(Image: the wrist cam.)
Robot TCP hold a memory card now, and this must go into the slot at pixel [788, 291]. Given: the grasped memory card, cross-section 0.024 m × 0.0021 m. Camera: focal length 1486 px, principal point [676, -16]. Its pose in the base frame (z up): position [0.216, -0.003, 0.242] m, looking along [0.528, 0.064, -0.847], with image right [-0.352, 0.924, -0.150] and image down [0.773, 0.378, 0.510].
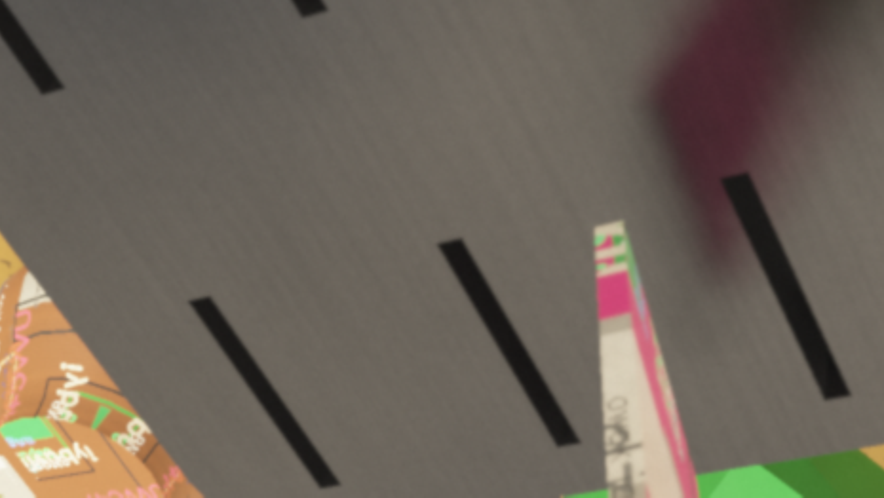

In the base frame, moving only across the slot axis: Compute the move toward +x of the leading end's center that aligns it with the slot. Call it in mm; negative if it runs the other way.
-3
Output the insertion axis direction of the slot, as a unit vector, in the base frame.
[0.00, 0.00, -1.00]
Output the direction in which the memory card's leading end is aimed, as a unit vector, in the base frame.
[0.25, -0.14, -0.96]
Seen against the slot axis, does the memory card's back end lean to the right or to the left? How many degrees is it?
12° right
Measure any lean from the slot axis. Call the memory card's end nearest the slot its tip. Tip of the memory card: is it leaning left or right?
Left.
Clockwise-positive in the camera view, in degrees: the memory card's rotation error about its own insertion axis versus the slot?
9°
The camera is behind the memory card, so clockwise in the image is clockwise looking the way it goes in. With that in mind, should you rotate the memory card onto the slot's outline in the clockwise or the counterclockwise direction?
Rotate it in the counterclockwise direction.
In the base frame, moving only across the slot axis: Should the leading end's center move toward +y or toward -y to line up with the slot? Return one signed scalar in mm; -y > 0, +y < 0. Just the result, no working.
-9
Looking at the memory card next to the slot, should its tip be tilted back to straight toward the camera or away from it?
Its tip should be tilted back toward the camera.
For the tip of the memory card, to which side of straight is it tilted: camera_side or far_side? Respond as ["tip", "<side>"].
["tip", "far_side"]
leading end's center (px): [647, 358]
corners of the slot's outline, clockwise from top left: [718, 178], [748, 171], [852, 396], [824, 400]
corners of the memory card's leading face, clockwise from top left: [594, 226], [622, 219], [696, 480], [670, 486]
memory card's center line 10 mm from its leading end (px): [656, 443]
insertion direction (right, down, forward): [0.15, -0.51, 0.85]
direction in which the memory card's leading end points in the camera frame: [-0.08, -0.35, 0.93]
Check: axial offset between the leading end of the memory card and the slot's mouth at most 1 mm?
no
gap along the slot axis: 10 mm
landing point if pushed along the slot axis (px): [667, 272]
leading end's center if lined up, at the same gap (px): [777, 379]
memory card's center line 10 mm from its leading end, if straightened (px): [623, 462]
